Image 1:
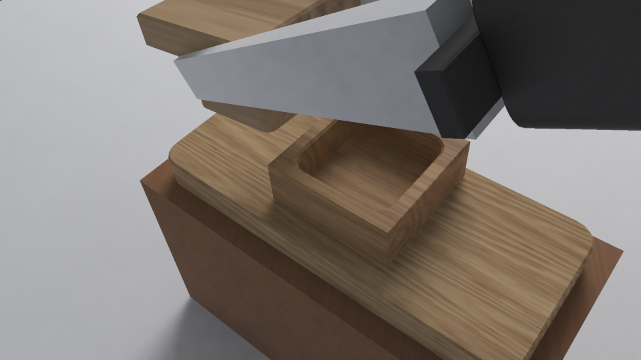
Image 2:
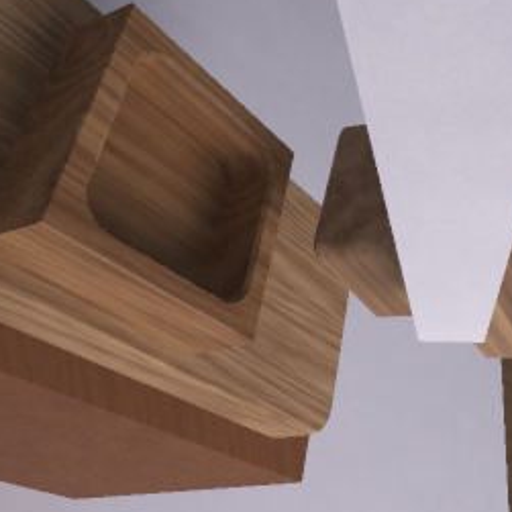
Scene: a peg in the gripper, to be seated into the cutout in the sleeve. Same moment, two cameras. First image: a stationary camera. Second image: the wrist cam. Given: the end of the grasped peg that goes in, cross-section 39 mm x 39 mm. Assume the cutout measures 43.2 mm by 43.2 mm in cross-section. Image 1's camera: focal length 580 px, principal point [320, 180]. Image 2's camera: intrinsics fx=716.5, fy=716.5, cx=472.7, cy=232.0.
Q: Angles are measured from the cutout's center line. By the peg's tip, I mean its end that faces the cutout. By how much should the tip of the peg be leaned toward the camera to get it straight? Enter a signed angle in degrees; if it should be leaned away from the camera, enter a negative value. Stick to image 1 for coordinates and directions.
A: -7°
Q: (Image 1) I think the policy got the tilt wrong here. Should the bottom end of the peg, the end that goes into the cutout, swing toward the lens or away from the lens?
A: away
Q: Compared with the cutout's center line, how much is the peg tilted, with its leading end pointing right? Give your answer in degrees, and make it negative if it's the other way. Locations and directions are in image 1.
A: 3
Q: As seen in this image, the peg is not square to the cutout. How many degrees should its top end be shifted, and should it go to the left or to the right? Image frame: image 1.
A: 3 degrees, to the right
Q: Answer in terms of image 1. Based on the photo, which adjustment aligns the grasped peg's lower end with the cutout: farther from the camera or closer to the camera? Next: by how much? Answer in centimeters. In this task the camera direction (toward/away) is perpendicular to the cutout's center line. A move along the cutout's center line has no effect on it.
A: Closer, 2.11 cm
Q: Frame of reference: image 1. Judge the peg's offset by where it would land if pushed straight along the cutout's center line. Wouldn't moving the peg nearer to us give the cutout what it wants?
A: Yes
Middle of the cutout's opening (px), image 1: [369, 152]
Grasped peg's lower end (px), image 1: [268, 96]
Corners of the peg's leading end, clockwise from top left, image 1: [202, 106], [267, 63], [334, 85], [270, 134]
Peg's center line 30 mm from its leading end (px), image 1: [252, 24]
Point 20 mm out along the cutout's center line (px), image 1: [369, 113]
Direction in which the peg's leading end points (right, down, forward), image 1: [0.13, 0.75, 0.64]
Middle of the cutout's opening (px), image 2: [196, 179]
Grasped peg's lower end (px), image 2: [359, 224]
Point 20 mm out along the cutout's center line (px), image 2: [268, 158]
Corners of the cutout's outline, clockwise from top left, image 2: [147, 42], [277, 157], [241, 308], [80, 211]
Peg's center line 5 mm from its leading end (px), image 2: [377, 223]
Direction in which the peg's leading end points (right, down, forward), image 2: [-0.95, 0.08, 0.31]
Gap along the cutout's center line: 1.44 cm
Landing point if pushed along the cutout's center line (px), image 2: [315, 235]
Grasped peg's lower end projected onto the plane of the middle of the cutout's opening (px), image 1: [273, 123]
